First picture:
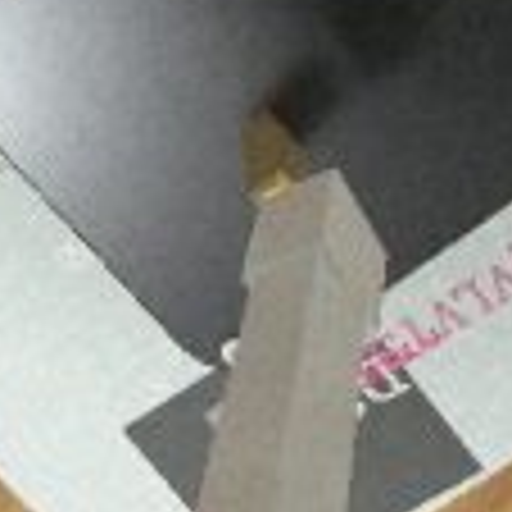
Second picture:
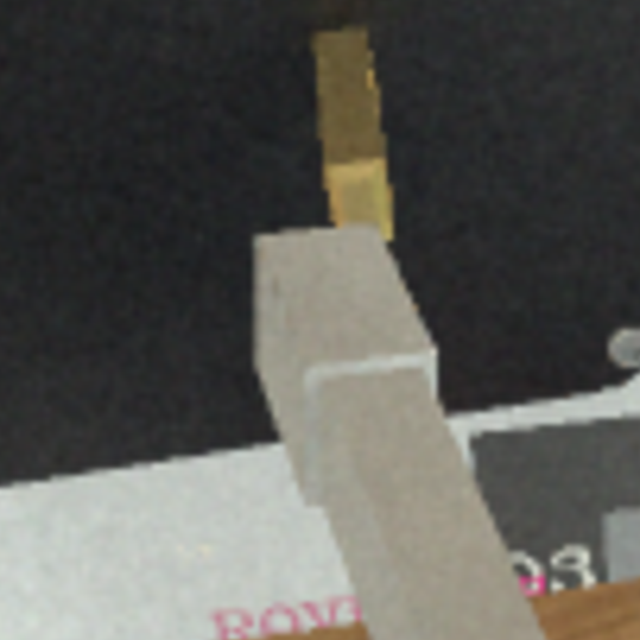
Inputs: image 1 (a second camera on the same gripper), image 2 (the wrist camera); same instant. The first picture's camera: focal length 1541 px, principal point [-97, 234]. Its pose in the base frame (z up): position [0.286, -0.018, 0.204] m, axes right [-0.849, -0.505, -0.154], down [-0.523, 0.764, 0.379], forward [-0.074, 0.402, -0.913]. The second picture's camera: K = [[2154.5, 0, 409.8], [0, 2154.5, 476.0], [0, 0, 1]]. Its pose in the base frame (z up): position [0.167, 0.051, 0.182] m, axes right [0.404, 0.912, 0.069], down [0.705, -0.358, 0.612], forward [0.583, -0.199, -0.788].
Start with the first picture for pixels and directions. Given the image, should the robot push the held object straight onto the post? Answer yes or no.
No. Swing the held object's tail end 10 degrees right and 3 degrees toward the camera, pivoting on its leading end. Twist it 10 degrees counterclockwise, as seen from its tail end. Move the held object 3.3 mm left and 1.4 mm away from the camera. Then push it straight on.
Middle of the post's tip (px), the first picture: [284, 208]
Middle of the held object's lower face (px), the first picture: [323, 228]
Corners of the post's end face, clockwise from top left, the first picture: [260, 198], [278, 184], [308, 218], [291, 232]
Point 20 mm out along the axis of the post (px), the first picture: [300, 287]
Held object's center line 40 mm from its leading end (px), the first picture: [281, 465]
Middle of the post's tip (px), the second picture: [360, 210]
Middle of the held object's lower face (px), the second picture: [315, 296]
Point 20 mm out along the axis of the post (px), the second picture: [375, 371]
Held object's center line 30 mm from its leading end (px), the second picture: [431, 583]
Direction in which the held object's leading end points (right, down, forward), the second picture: [-0.25, -0.60, 0.76]
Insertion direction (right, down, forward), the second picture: [-0.07, -0.61, 0.79]
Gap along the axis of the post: 10.6 mm
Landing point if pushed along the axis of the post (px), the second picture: [310, 215]
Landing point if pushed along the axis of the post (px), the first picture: [313, 189]
